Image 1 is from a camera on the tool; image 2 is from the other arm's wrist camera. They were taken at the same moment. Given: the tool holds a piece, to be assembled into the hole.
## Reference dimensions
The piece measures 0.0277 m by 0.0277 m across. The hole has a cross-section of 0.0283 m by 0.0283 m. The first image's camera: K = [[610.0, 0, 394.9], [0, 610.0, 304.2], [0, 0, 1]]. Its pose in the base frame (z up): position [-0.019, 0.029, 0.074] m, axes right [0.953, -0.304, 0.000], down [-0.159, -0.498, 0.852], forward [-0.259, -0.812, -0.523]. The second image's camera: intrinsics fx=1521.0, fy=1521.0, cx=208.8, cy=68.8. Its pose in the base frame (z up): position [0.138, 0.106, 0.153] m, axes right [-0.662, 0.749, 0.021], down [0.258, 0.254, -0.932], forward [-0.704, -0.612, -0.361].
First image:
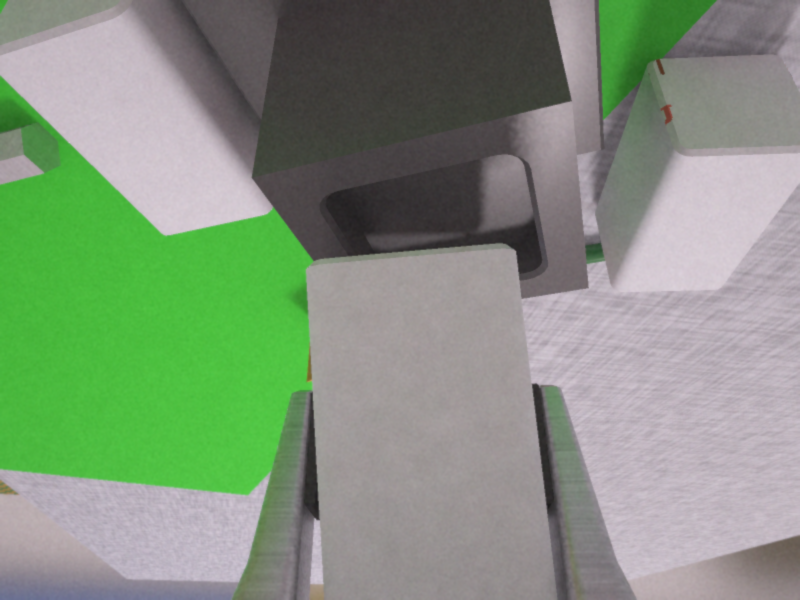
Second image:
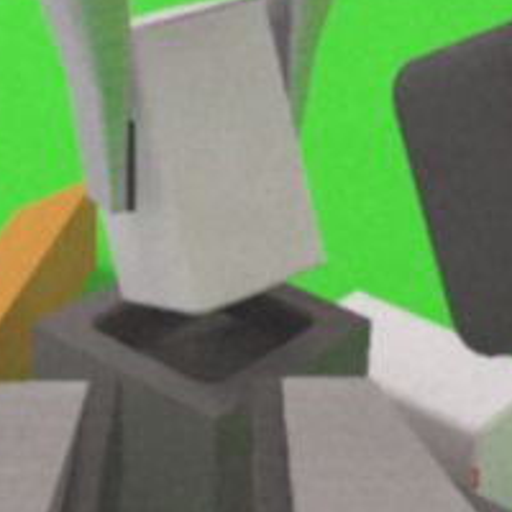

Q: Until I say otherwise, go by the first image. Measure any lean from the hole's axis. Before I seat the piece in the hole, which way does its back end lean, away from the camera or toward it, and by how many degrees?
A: Away from the camera, by 21.3 degrees.
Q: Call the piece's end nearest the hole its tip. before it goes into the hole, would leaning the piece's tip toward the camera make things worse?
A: yes
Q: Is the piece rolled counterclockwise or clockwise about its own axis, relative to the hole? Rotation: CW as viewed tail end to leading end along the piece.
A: Clockwise
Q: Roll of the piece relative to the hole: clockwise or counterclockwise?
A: Clockwise
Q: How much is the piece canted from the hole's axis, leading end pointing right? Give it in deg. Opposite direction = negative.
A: -3.3
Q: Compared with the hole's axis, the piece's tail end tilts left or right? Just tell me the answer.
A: Right
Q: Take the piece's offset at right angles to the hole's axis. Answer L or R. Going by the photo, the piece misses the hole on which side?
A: L
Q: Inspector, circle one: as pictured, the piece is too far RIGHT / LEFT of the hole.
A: Left
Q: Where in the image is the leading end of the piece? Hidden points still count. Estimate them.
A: (410, 273)
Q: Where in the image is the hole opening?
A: (441, 239)
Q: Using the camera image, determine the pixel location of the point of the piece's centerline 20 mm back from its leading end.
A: (422, 409)
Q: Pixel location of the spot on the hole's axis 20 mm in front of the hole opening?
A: (446, 357)
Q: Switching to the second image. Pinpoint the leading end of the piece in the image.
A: (223, 283)
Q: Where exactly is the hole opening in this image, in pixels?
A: (203, 321)
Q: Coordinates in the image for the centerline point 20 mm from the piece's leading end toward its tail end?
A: (196, 173)
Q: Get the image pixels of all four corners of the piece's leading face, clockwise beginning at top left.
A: (125, 301), (244, 256), (324, 265), (200, 315)
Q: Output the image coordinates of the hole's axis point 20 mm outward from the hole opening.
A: (205, 217)
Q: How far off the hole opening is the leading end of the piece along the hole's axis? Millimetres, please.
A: 5.5 mm
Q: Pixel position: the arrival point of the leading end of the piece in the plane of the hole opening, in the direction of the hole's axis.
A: (222, 311)
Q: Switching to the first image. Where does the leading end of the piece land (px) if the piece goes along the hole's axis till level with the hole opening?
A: (410, 244)
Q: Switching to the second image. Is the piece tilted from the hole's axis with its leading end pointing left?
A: No
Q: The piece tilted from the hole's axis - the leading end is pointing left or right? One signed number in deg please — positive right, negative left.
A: 14.9
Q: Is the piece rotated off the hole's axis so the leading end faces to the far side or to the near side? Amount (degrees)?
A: 15.8° to the near side
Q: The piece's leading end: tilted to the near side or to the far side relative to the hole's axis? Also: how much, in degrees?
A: 15.8° to the near side
